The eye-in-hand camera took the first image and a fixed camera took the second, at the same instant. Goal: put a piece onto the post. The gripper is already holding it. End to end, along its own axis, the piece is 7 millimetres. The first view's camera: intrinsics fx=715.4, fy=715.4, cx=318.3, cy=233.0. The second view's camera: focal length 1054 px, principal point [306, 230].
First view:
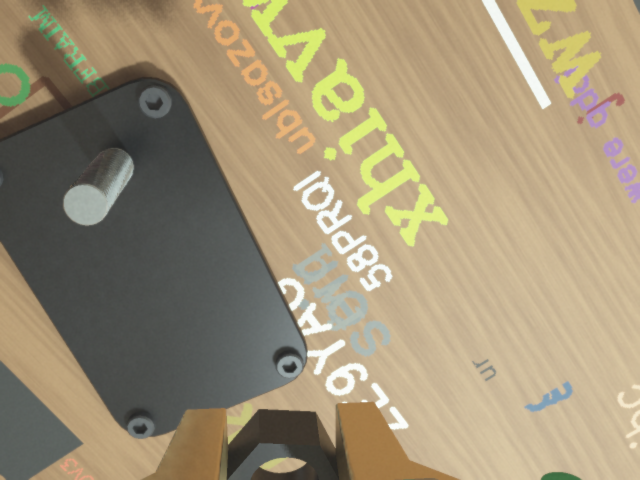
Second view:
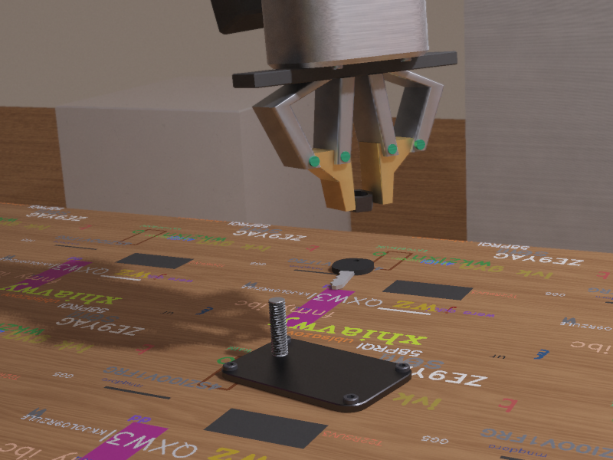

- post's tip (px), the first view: [85, 205]
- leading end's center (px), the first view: [282, 447]
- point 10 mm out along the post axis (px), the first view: [70, 224]
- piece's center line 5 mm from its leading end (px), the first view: [283, 474]
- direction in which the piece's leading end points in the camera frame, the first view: [-0.09, -0.41, 0.91]
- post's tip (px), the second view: [276, 299]
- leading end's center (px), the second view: [358, 208]
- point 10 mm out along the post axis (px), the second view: [275, 279]
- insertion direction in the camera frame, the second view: [0.05, 0.96, 0.26]
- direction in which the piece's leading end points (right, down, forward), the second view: [0.00, 0.95, 0.32]
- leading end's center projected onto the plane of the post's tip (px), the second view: [361, 297]
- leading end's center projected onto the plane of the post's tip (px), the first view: [277, 307]
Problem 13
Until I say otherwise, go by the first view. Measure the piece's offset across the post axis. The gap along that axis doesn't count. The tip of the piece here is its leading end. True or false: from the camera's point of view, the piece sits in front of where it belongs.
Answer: False
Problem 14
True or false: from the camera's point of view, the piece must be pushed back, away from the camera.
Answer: False
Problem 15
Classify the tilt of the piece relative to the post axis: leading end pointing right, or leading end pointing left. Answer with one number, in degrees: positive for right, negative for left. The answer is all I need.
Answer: -2.2
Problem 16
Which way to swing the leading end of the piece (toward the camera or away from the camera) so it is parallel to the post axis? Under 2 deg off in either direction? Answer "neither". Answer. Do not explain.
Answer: away
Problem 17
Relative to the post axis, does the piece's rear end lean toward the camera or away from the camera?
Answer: away
